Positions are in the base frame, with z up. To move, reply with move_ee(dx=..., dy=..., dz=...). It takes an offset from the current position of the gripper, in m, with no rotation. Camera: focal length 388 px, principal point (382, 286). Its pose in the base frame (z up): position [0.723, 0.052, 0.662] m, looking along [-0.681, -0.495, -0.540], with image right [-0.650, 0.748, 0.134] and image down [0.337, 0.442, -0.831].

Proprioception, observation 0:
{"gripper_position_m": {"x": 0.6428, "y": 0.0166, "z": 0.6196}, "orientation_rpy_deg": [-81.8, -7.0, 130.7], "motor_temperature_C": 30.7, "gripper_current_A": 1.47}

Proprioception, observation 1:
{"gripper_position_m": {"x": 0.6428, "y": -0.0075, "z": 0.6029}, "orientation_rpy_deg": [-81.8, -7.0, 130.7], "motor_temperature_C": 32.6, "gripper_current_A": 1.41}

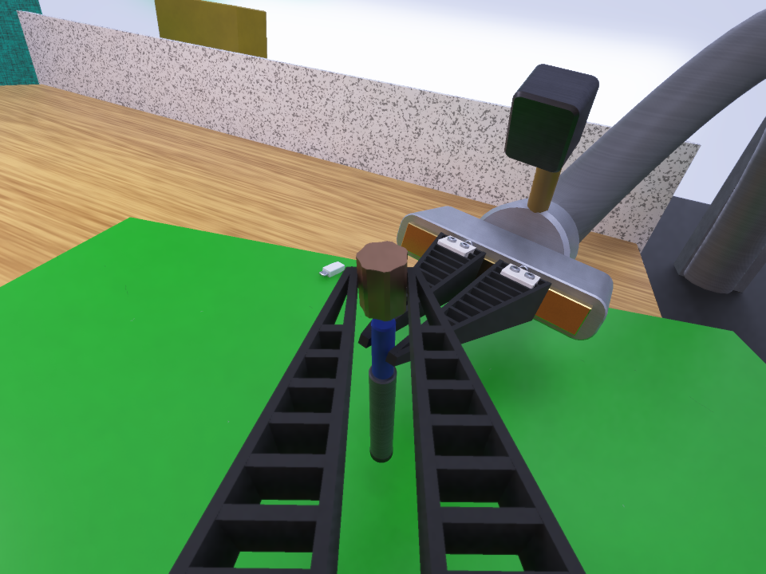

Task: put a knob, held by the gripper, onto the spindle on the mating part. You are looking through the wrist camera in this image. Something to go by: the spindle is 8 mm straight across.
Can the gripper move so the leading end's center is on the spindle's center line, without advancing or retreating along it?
move_ee(dx=0.0000, dy=0.0001, dz=0.0000)

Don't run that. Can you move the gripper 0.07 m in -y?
move_ee(dx=0.0000, dy=-0.0700, dz=0.0000)

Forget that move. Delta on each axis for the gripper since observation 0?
{"x": 0.0000, "y": -0.0241, "z": -0.0167}
